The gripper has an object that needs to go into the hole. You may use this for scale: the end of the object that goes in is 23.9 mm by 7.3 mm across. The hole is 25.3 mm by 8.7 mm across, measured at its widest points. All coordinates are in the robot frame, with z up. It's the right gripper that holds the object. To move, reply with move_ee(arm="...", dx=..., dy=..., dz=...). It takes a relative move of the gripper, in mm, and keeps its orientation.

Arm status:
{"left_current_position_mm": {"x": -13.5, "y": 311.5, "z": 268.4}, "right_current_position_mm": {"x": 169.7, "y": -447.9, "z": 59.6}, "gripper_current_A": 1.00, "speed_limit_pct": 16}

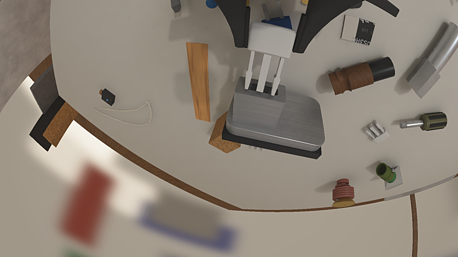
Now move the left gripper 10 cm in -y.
move_ee(arm="left", dx=0.0, dy=-100.0, dz=0.0)
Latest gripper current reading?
1.00 A
